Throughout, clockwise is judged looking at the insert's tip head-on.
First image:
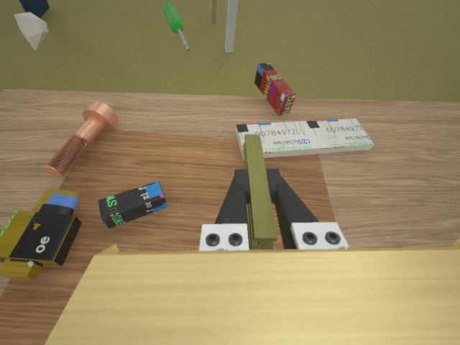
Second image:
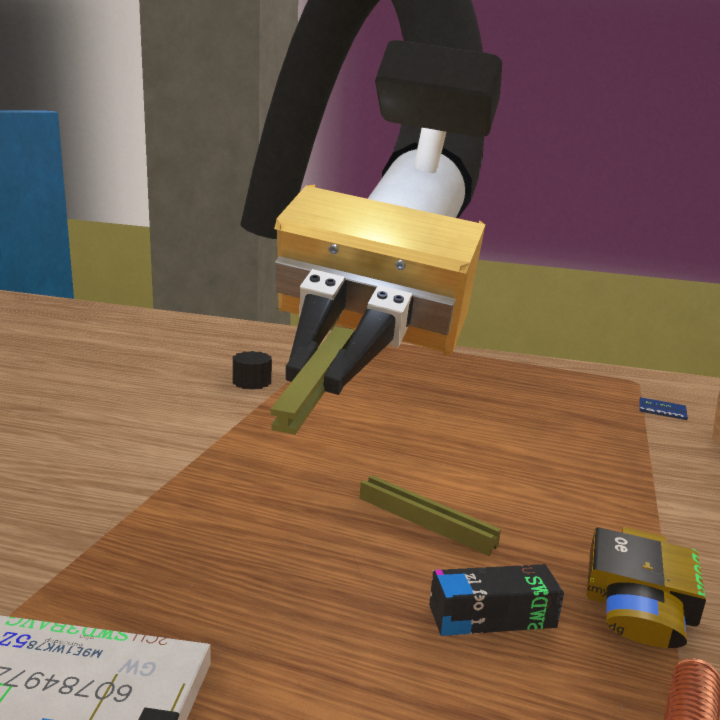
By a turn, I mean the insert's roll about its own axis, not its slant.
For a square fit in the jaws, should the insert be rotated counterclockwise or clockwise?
Clockwise

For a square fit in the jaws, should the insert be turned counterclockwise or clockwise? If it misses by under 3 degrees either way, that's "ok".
Clockwise
